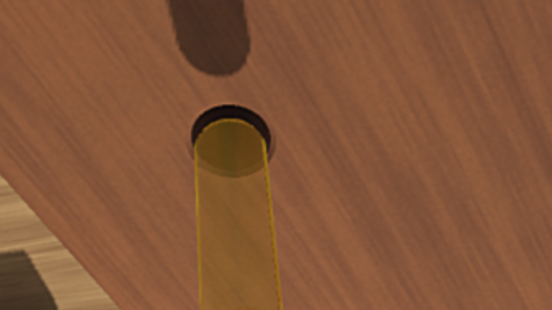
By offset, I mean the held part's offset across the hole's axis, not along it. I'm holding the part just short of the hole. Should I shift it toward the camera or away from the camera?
I should shift it away from the camera.

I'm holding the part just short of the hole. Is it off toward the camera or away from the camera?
It's off toward the camera.

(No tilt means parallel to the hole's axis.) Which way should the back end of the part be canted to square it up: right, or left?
It should be canted left.

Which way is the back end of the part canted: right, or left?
It's canted right.
